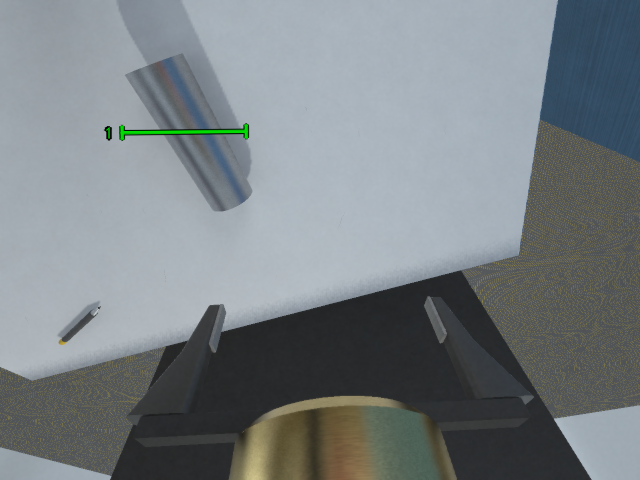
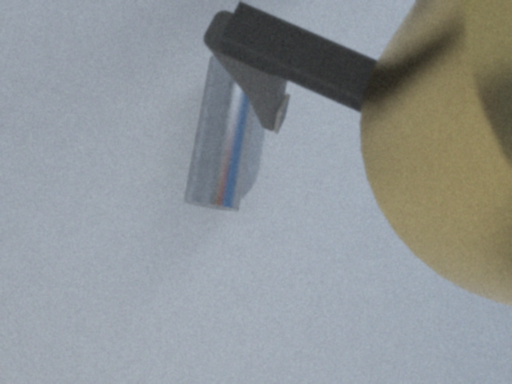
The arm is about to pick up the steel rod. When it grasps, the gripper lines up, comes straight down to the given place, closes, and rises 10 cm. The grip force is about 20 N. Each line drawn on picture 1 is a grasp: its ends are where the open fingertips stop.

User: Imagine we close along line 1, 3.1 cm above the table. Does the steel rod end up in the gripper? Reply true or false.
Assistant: false
